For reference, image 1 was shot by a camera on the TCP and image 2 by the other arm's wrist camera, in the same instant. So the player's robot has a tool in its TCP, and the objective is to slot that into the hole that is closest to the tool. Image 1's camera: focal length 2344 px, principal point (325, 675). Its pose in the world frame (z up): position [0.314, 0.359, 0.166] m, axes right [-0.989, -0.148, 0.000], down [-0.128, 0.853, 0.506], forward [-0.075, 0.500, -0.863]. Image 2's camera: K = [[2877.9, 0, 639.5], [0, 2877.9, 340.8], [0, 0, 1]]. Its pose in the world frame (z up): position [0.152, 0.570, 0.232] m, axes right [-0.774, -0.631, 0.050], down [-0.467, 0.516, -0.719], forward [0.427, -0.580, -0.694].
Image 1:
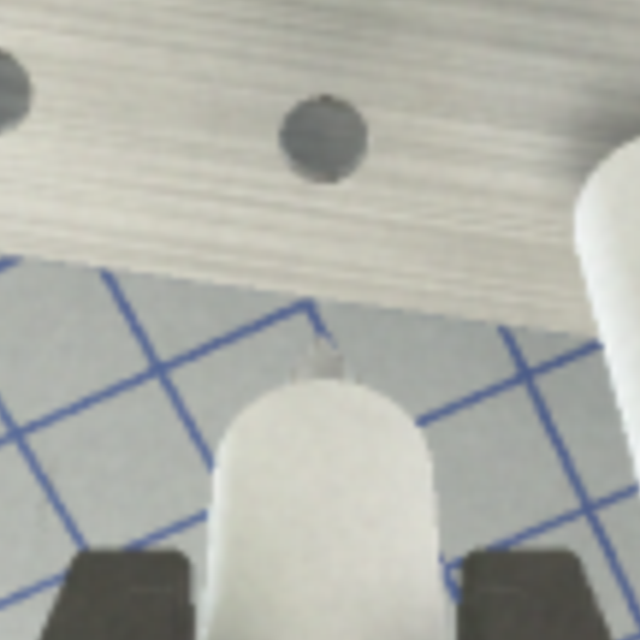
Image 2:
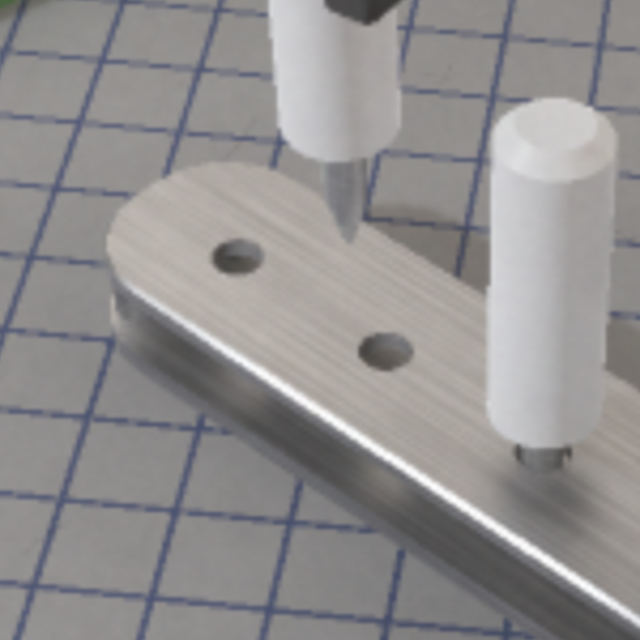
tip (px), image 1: (322, 341)
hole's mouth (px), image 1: (324, 140)
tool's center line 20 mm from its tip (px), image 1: (323, 505)
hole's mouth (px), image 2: (385, 351)
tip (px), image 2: (349, 243)
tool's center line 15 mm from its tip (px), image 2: (341, 135)
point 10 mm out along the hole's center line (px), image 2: (384, 283)
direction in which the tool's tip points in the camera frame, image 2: [-0.02, 0.68, 0.73]
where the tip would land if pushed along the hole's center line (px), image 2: (353, 383)
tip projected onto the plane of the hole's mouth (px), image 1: (322, 226)

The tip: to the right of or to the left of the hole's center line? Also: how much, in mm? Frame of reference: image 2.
3.5 mm left

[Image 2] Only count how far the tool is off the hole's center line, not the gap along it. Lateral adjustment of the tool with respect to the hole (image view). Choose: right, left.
Right

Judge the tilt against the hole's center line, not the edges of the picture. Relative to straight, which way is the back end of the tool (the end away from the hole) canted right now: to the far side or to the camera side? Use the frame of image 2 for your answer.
Camera side

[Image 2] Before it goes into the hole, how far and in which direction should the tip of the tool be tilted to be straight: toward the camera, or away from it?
3° toward the camera

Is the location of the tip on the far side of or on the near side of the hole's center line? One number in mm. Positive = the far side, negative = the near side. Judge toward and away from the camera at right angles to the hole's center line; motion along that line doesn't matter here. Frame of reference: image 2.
-4.8
